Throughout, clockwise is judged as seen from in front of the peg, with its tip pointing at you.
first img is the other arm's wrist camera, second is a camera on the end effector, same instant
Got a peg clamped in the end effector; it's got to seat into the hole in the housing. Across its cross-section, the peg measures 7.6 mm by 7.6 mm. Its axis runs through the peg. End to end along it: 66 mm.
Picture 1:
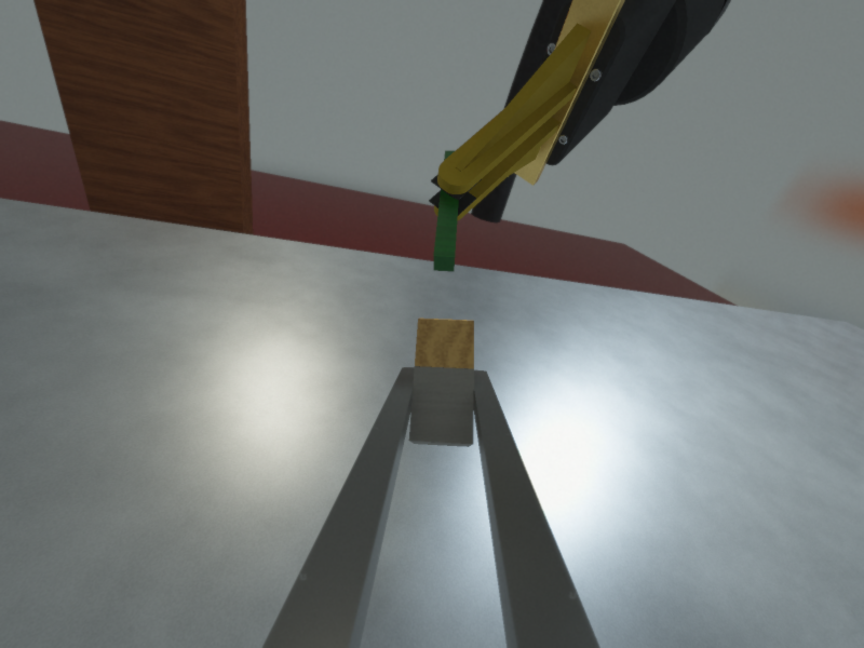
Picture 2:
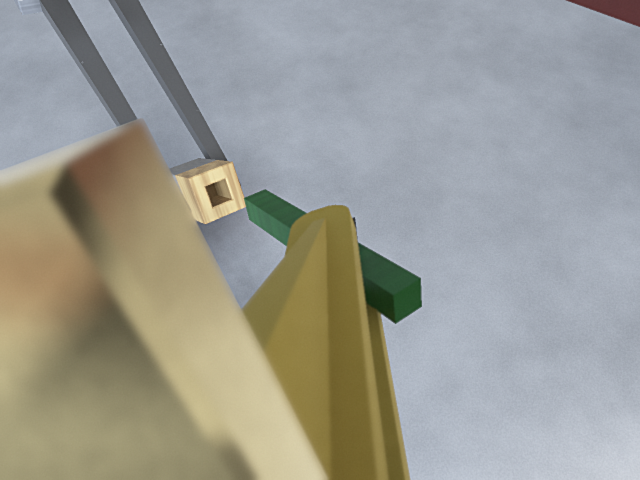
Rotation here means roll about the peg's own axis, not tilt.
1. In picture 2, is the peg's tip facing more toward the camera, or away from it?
away
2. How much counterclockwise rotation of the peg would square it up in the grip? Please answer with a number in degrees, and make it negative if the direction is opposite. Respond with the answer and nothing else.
-6.0
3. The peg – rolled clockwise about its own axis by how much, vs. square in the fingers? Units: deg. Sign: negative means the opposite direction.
-6.0
